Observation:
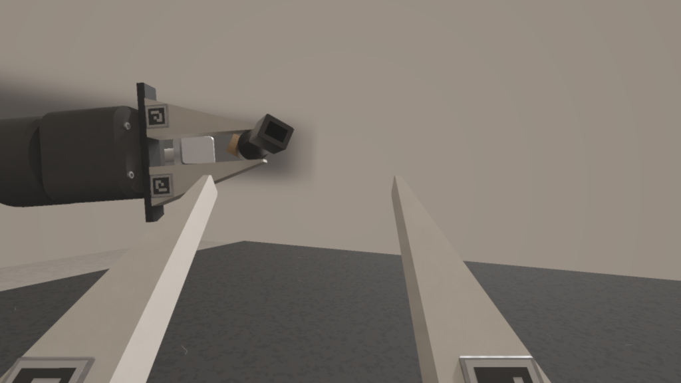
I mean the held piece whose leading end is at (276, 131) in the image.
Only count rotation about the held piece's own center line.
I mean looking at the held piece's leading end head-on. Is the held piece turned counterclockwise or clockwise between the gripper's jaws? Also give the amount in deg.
27° clockwise
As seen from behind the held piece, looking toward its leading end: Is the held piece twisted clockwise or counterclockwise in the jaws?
Counterclockwise
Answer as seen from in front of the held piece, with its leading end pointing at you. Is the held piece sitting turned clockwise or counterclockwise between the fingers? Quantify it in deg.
27° clockwise
